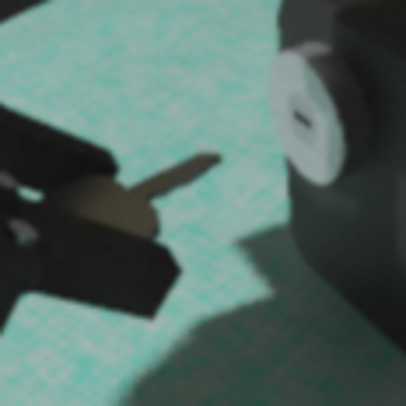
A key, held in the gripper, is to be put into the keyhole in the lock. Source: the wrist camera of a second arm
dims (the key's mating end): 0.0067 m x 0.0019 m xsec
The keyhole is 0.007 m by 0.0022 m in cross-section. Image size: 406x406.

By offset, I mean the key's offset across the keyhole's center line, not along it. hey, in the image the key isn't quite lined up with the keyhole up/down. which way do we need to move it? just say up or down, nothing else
up
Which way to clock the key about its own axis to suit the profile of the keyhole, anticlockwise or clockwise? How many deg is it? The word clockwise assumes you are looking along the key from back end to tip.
Unclear from this view: somewhere between 7.0° clockwise and 44.0° anticlockwise. A closer look or another angle would help.
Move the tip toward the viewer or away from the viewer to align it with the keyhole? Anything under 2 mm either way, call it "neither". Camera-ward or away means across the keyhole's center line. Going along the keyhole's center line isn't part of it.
away
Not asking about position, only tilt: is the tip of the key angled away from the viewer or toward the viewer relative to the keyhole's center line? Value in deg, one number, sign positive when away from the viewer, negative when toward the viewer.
8.1
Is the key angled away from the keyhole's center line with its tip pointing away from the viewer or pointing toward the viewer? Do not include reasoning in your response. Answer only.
away
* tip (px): [219, 157]
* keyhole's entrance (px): [302, 119]
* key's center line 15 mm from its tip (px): [160, 186]
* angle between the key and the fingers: 41.6°
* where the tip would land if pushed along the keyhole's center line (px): [317, 120]
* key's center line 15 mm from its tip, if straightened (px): [154, 181]
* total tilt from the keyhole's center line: 9.4°
